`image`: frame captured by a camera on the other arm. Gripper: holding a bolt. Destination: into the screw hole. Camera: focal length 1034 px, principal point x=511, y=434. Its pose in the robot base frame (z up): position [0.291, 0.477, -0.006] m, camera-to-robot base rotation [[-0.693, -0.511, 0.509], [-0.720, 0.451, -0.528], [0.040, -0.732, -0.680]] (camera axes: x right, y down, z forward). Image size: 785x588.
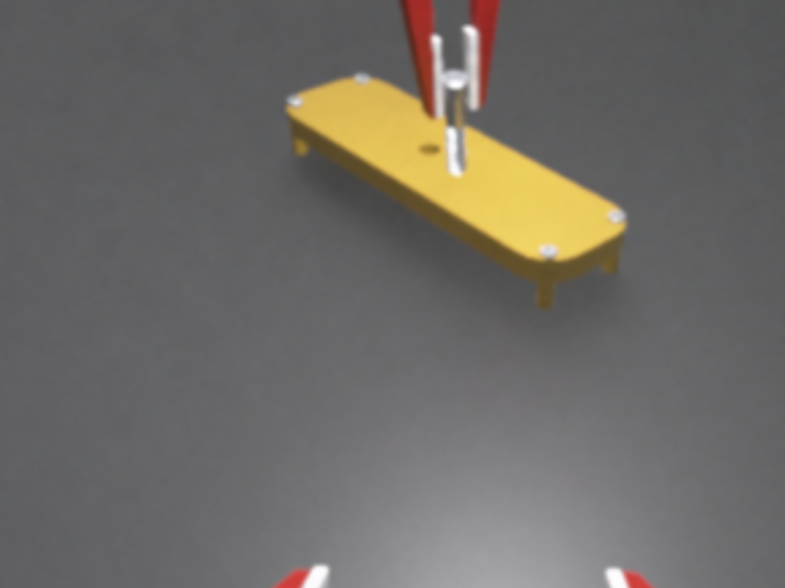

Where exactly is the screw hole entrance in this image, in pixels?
x=429, y=149
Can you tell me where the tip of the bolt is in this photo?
x=456, y=169
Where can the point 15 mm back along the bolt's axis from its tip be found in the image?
x=455, y=123
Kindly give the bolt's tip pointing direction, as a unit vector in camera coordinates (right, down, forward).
[-0.01, 0.73, 0.68]
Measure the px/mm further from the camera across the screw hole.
1.5
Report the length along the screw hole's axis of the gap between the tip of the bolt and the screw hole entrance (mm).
1.9
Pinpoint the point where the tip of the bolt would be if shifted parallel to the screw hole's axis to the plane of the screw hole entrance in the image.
x=456, y=175
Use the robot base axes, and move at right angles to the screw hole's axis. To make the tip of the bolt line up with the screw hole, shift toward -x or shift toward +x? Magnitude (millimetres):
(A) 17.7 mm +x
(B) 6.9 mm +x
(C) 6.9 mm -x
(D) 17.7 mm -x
A
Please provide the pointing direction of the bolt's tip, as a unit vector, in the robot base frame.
[-0.02, -0.02, -1.00]
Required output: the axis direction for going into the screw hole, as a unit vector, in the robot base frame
[0.00, 0.00, -1.00]
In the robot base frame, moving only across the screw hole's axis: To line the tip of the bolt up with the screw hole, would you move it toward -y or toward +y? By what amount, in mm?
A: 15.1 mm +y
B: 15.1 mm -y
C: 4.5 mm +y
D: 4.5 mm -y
D
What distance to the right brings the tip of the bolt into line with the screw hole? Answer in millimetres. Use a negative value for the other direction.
-8.2
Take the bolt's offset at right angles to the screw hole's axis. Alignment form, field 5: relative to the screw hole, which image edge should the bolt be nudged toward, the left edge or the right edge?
Left edge
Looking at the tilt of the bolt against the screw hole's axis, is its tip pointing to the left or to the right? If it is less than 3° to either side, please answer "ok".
ok
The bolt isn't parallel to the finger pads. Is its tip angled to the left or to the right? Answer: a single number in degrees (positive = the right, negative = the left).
0.0
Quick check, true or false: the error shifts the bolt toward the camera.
True
